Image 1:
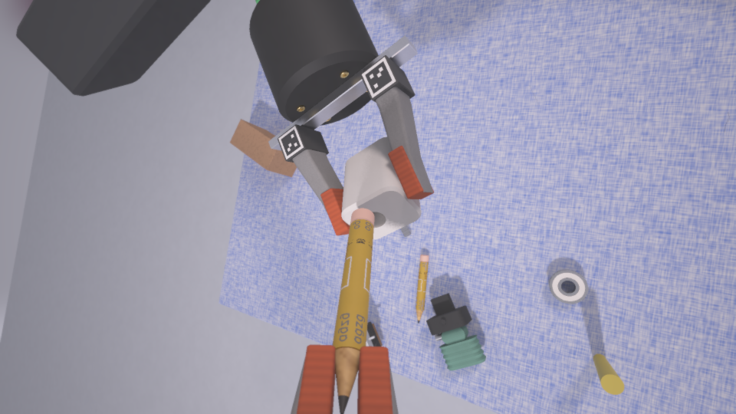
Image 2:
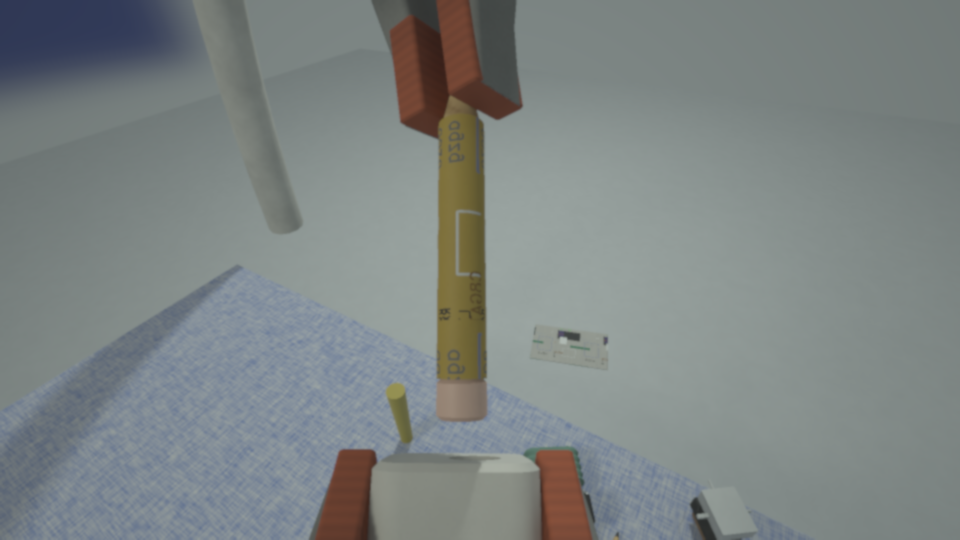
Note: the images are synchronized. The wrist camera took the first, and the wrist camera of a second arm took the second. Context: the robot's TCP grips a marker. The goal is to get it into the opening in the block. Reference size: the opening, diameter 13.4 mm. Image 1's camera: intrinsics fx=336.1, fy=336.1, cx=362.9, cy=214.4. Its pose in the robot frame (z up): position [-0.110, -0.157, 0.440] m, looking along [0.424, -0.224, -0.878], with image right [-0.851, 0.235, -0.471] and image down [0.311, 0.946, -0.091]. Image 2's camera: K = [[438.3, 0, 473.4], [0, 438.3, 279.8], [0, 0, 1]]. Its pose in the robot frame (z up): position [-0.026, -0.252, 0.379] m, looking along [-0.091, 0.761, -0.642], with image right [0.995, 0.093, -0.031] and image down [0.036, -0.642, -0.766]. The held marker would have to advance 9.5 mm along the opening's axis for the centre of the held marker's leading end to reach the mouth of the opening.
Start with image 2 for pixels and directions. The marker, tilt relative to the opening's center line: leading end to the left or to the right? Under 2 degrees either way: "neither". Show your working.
Leading end at (461, 419)
50 mm back along its center line: (461, 212)
If it were straight, that would be at (464, 221)
The difference has a component of 2.7 px to the left
At about 3.87 px/mm, that's 2.7 / 3.87 = 0.7 mm
Its tail end leans asin(0.7 / 50) = 1° that way, so its leading end points to the right
Final answer: neither
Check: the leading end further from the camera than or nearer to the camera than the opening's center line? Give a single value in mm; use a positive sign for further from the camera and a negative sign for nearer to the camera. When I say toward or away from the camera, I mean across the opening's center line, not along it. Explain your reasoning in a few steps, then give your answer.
Image 2: leading end at (461, 419), opening at (474, 457)
Image 1: leading end at (363, 215), opening at (373, 220)
Let g be the gap along the axis, d the offset away from image 2's camera, and s the offset to the right in image 2
s ≈ -3.3 mm
In image 2 it looks 8.3 mm out along the axis: 1.0 g + 0.08 d = 8.3
In image 1 it looks -5.5 mm across the axis (right is positive): 0.57 d - 0.82 s = -5.5
Solving: g = 9.5 mm, d = -14.4 mm
Final answer: -14.4
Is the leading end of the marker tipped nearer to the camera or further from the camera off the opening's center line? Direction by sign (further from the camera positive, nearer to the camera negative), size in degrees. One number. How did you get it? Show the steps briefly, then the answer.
If it were straight, the marker would be seen about 90° from end-on
It's seen about 83° from end-on
Its tail end leans 90 - 83 = 7° nearer to the camera, so its leading end points further from the camera
Final answer: 7
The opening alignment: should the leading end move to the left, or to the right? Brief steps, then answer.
Leading end at (461, 419), opening at (474, 457)
Gap along the axis ≈ 9.5 mm
Pushed straight in, it lands at (461, 463)
Its miss has a component of 13.6 px to the left
Scale that way ≈ 4.17 px/mm
Offset = 13.6 / 4.17 = 3.3 mm
Final answer: Right
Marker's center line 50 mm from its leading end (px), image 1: (354, 297)
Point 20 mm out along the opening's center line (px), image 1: (374, 248)
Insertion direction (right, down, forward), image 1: [0.01, -0.73, 0.68]
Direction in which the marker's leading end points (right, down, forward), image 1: [0.07, -0.65, 0.76]
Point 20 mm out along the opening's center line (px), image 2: (475, 378)
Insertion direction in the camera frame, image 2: [-0.01, 0.95, -0.30]
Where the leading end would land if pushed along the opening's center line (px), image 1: (363, 202)
